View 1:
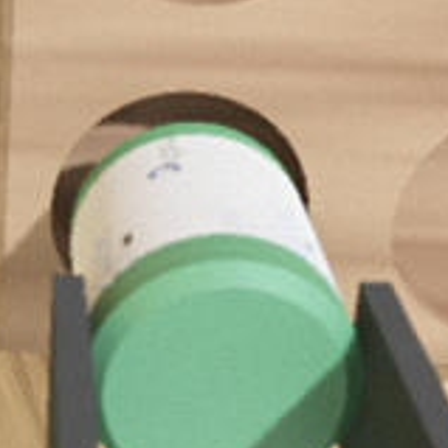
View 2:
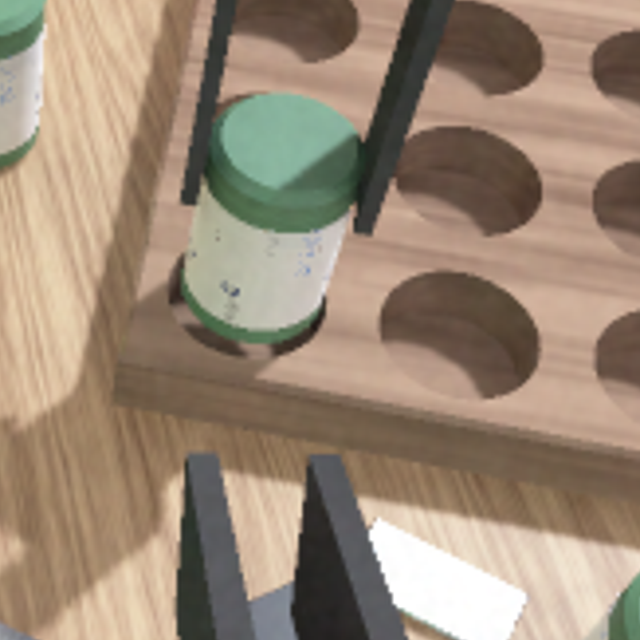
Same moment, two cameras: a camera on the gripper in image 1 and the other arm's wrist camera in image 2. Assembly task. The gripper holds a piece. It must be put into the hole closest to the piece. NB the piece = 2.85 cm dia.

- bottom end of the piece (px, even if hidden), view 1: (183, 222)
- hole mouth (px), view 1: (179, 213)
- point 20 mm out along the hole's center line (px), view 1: (195, 283)
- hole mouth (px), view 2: (247, 294)
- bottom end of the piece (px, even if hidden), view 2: (249, 294)
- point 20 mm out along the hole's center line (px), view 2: (264, 228)
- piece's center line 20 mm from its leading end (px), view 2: (267, 227)
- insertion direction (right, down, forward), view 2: [-0.04, 0.54, 0.84]
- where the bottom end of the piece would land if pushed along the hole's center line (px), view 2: (248, 297)
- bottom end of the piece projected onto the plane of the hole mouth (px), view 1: (182, 218)
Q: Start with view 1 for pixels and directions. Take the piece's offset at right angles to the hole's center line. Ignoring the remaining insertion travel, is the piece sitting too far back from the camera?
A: Yes.
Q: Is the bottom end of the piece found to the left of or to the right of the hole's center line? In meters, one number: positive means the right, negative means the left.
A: 0.0002
